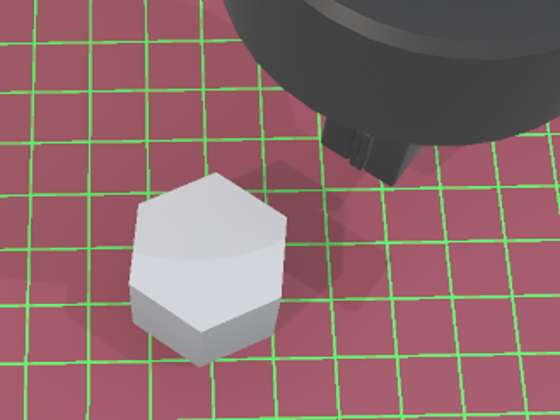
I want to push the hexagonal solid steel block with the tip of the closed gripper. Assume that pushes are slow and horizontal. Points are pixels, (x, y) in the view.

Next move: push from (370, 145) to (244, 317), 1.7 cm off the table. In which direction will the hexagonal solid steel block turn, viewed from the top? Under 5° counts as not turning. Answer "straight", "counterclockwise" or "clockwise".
clockwise

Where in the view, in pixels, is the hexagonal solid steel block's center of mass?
(207, 271)

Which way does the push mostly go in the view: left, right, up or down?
down
